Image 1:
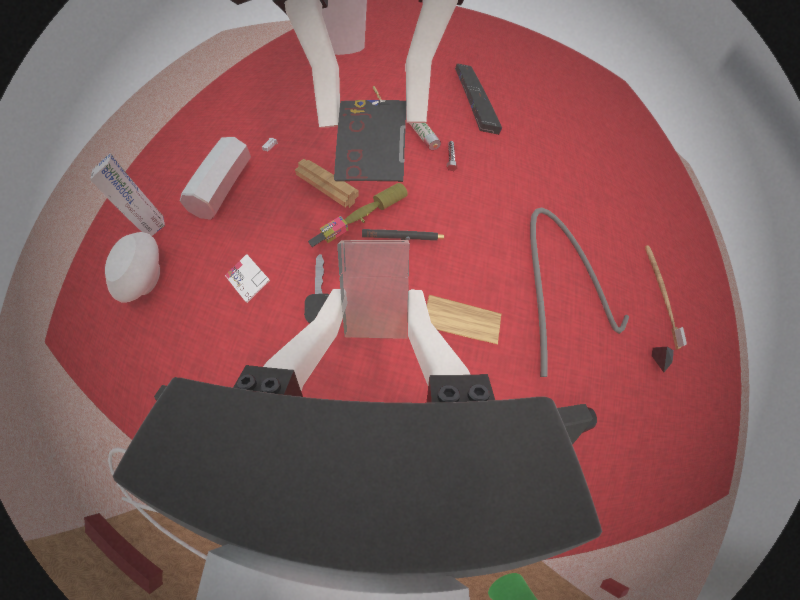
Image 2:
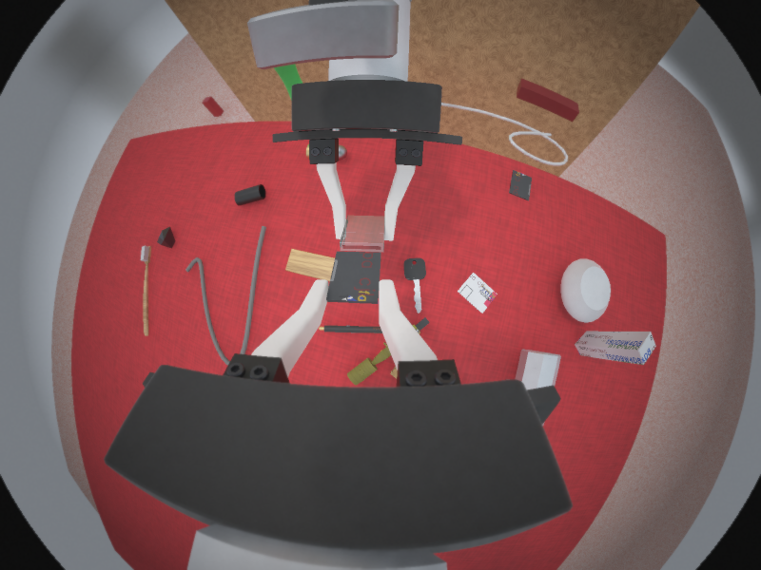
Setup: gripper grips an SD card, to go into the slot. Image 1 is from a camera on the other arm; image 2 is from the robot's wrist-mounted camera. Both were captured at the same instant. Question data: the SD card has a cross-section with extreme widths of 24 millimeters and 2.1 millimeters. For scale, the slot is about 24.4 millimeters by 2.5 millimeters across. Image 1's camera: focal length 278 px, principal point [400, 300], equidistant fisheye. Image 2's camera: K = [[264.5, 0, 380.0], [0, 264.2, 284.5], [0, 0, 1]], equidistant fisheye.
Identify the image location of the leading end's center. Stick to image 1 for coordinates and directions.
[368, 180]
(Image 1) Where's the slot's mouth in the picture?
[373, 241]
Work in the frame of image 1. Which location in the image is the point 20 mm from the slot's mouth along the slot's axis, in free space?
[373, 191]
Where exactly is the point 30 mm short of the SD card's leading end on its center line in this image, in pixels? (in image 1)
[373, 105]
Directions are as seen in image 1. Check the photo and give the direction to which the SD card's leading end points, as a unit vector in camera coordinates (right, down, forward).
[-0.03, 0.98, 0.20]
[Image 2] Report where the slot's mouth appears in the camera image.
[361, 247]
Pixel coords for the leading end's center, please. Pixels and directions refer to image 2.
[358, 252]
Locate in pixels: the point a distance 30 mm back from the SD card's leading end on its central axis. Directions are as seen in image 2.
[352, 298]
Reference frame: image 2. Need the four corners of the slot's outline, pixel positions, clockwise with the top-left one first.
[342, 245], [381, 246], [380, 249], [342, 248]
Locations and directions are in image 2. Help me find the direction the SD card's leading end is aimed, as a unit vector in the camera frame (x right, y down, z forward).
[0.05, -0.78, 0.62]
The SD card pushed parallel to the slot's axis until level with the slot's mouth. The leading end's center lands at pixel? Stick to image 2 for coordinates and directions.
[362, 232]
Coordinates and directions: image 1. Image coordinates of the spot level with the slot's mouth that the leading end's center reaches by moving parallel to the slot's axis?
[369, 247]
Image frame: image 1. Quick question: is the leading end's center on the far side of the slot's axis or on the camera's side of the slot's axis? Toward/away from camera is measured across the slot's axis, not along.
camera's side
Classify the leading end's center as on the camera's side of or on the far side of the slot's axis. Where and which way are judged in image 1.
camera's side
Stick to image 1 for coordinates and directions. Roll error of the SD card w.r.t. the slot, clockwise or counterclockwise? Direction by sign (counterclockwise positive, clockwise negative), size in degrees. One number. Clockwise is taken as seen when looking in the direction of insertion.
2
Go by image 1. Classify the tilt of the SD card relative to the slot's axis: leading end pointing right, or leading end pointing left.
left
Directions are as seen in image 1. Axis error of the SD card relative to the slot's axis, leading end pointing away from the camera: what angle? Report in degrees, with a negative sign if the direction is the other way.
-12
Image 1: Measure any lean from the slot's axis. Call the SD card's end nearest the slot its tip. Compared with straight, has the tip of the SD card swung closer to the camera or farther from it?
closer
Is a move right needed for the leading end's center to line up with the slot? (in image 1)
yes
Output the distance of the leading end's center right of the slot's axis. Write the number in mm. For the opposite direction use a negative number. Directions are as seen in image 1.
-1.6
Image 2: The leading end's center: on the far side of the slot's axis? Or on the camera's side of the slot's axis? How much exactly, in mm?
camera's side, 10.9 mm
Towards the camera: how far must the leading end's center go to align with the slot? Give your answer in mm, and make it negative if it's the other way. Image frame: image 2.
-10.9
